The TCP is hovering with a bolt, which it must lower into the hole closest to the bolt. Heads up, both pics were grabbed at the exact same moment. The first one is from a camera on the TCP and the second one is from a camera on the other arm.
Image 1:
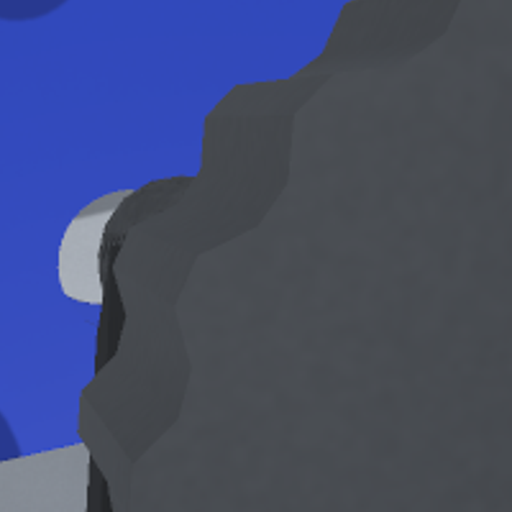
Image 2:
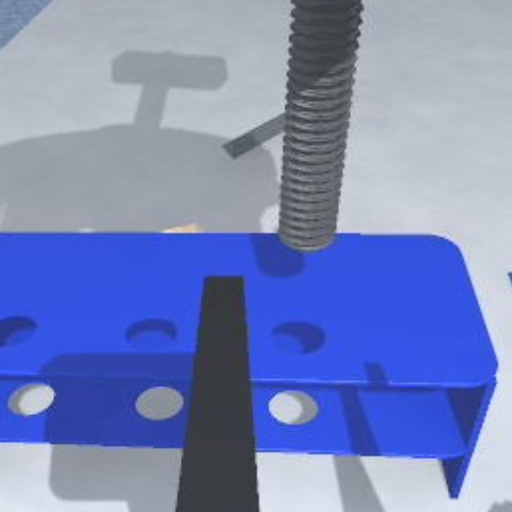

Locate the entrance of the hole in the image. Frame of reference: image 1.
(130, 262)

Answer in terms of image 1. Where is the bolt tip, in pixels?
(181, 261)

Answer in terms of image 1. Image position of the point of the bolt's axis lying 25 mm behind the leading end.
(228, 283)

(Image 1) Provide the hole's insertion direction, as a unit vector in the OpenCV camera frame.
[0.00, -0.16, 0.99]

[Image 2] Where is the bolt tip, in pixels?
(306, 235)

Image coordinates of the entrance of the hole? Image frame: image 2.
(297, 335)

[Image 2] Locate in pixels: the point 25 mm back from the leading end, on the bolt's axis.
(312, 170)

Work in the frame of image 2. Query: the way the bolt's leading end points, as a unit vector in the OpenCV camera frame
[0.04, 0.74, 0.67]

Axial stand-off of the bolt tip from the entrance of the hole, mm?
43 mm

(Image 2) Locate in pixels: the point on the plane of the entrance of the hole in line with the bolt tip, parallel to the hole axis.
(300, 329)

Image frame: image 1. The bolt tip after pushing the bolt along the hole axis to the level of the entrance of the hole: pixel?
(131, 235)

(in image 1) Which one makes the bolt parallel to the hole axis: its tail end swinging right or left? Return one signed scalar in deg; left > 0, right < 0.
1

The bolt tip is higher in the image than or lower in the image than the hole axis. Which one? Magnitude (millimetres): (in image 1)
Higher, 4 mm

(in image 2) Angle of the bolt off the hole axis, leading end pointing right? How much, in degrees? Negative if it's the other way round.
-1
